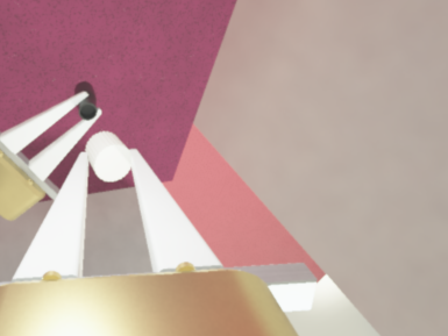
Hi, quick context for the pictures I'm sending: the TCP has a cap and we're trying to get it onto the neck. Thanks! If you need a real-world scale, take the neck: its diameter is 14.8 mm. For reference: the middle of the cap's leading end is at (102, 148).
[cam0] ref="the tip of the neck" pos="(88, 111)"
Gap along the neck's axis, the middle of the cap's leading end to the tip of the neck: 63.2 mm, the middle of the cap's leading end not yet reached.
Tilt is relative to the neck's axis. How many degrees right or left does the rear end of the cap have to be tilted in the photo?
11.3° left.
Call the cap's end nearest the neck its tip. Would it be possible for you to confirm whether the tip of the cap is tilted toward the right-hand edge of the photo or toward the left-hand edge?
It is tilted toward the left-hand edge.
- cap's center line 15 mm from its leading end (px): (111, 160)
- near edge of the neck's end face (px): (86, 103)
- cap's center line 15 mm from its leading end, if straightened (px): (106, 161)
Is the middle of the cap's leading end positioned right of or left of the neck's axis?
right
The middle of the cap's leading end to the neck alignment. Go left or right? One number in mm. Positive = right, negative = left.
-4.5
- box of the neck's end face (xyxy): [78, 102, 97, 120]
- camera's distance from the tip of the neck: 21.8 cm
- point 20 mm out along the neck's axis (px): (89, 121)
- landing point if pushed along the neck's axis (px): (93, 110)
